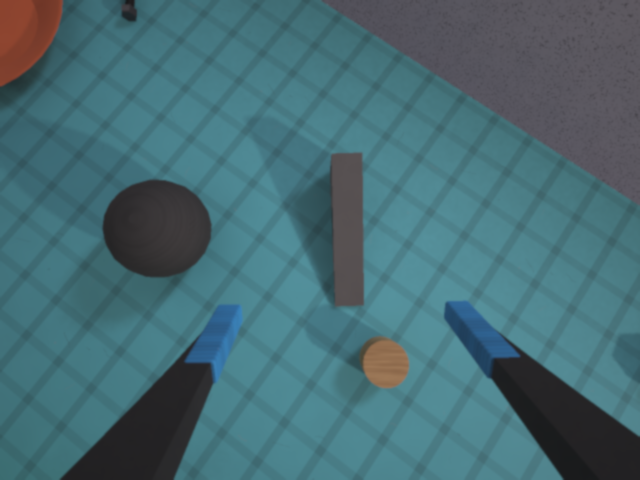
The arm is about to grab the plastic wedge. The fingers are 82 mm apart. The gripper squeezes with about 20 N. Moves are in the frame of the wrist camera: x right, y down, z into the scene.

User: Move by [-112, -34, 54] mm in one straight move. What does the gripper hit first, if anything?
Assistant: Nothing

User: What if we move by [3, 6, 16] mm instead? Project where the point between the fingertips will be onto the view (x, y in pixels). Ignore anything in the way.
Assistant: [347, 318]

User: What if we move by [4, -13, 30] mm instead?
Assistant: [347, 272]
